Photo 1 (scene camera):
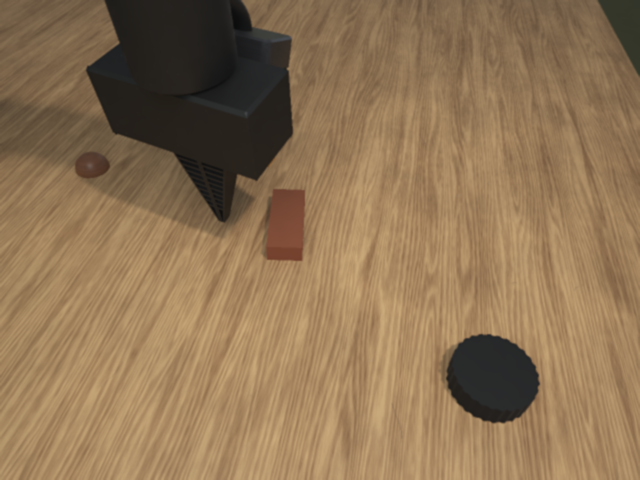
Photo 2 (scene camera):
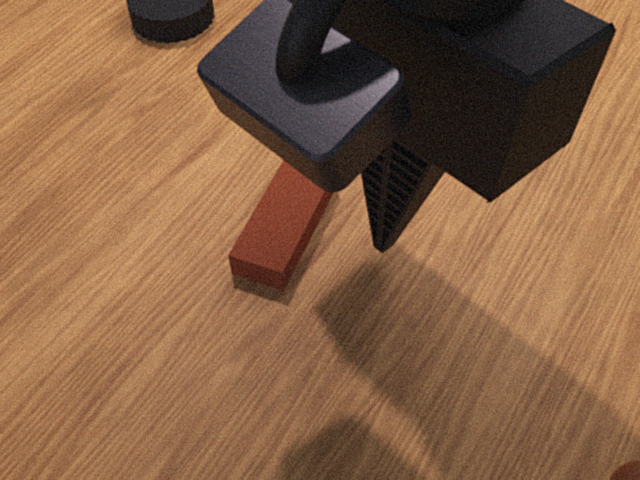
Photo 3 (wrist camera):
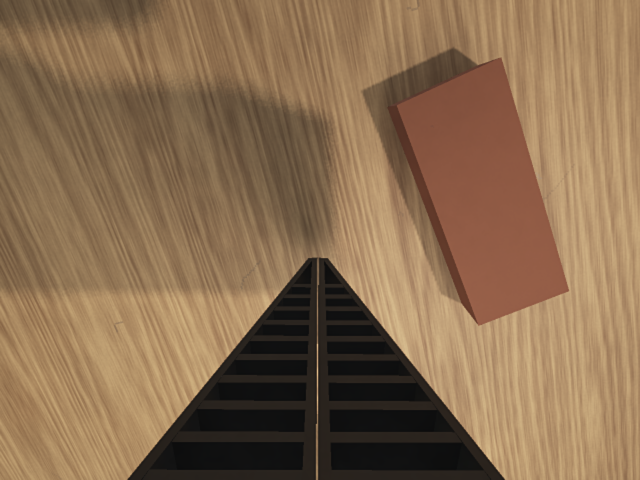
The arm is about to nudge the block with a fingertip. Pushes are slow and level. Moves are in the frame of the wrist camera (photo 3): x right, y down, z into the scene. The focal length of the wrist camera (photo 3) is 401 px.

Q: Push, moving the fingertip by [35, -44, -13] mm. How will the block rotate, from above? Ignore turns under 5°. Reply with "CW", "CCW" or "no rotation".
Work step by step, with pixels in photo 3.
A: The push goes from [318, 270] to [440, 120].
In photo 3, it goes mostly up.
The center of mass is at [478, 199]. Projected to the push's height, it's at [482, 201].
The push's line passes left of the center of mass.
Pushing up, left of the center of mass, turns it clockwise.
Answer: CW
